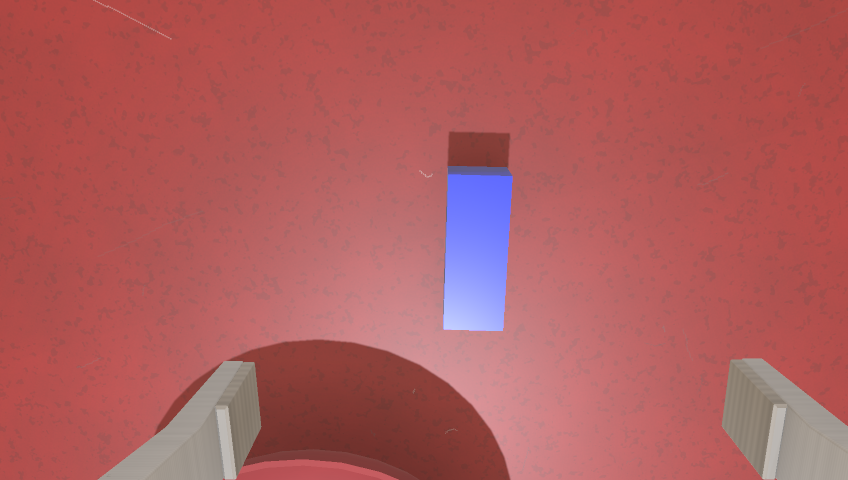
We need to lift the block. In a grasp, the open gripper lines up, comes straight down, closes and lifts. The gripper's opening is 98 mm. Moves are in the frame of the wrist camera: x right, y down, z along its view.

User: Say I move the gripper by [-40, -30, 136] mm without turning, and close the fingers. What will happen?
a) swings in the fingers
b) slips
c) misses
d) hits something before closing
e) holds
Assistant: d

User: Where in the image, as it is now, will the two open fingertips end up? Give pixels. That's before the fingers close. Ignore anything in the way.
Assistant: [251, 245] and [477, 243]

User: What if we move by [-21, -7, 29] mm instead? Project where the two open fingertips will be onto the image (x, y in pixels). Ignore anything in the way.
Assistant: [206, 338] and [585, 336]

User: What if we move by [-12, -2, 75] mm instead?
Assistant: [282, 333] and [577, 331]

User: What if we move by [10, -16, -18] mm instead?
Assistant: [285, 333] and [826, 329]

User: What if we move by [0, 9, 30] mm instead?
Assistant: [289, 400] and [667, 399]

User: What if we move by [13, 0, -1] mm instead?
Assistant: [319, 395] and [790, 394]

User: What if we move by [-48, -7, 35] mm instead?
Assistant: [113, 335] and [478, 333]
